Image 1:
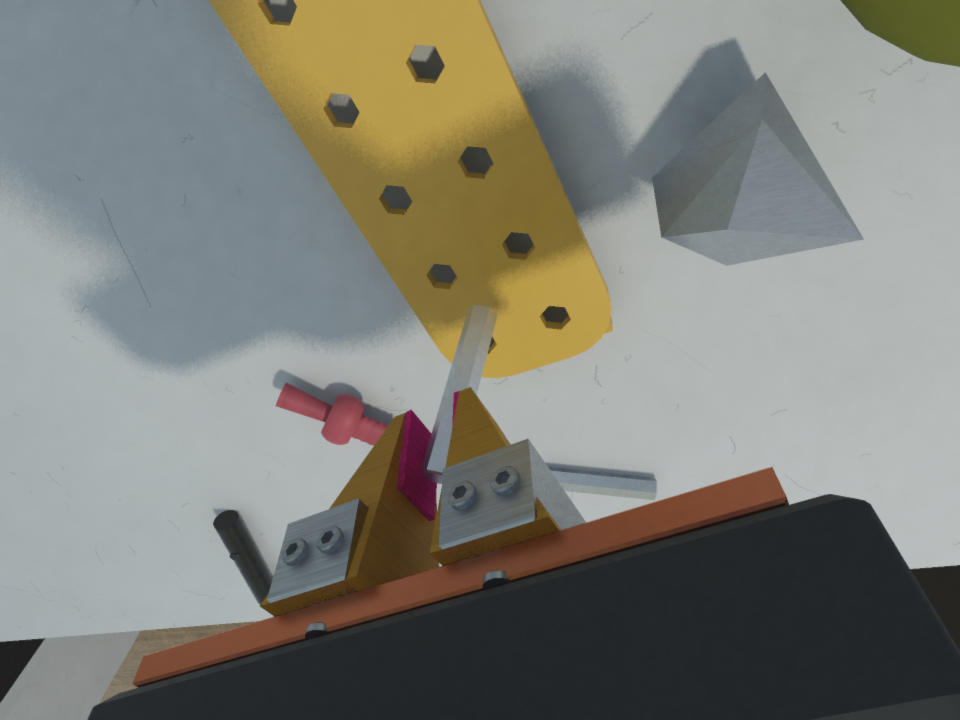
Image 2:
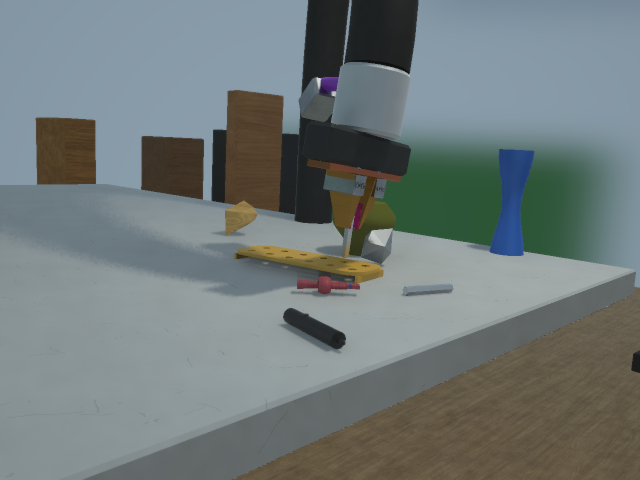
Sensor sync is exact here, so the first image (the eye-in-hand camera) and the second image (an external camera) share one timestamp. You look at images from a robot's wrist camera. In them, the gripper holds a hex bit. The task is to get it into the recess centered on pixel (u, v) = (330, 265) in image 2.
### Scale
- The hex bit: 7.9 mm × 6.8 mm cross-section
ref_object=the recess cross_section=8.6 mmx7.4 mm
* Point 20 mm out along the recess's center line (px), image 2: [331, 243]
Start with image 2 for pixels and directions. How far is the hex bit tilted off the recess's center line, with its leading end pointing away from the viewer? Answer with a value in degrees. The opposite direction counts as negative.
+21
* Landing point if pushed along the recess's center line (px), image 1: [486, 294]
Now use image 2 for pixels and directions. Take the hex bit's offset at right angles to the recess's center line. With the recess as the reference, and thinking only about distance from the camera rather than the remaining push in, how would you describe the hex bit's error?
Further from the camera than the target
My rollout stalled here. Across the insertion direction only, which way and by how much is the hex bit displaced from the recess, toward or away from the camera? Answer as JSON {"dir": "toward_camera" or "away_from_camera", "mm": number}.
{"dir": "away_from_camera", "mm": 2}
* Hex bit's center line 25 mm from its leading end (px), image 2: [348, 232]
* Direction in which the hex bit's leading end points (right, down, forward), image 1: [0.23, -0.83, 0.50]
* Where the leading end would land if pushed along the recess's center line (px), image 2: [344, 265]
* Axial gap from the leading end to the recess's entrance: 9 mm
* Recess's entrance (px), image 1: [442, 276]
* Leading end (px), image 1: [482, 311]
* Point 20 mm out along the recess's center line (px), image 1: [428, 318]
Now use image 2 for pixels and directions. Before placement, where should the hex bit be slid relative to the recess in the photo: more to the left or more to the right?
It should be slid more to the left.
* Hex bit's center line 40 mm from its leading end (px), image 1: [443, 452]
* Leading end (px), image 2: [344, 256]
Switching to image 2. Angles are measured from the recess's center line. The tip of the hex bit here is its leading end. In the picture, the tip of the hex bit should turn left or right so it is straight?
right
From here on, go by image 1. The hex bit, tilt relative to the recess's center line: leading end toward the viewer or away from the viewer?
Toward
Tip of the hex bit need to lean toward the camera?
No
